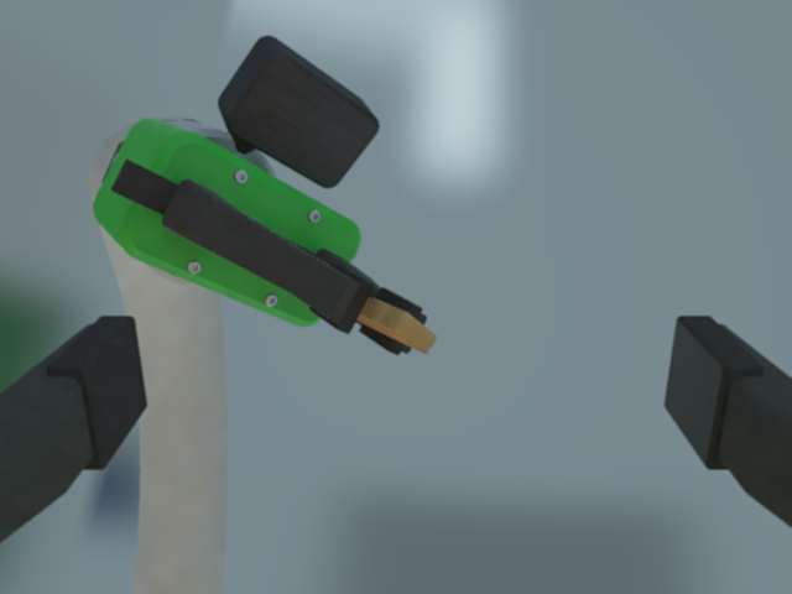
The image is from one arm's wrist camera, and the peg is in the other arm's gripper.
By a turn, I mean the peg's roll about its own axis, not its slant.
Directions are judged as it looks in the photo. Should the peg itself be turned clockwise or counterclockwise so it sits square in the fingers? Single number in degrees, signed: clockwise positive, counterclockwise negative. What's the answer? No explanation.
-10.9

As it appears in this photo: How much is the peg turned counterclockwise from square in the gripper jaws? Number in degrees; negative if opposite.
-10.9
